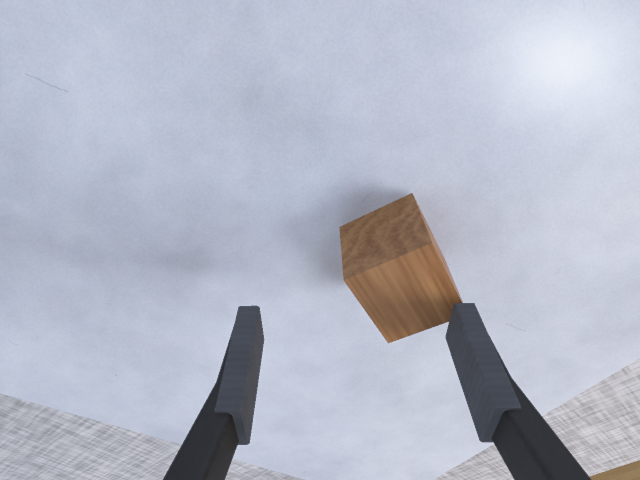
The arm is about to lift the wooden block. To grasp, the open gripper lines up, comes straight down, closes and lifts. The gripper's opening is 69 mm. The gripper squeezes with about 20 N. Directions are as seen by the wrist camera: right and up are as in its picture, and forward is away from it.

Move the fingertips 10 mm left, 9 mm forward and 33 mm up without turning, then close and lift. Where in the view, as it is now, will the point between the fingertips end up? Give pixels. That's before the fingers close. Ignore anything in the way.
(326, 233)

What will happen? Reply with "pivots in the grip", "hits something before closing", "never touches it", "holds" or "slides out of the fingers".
hits something before closing
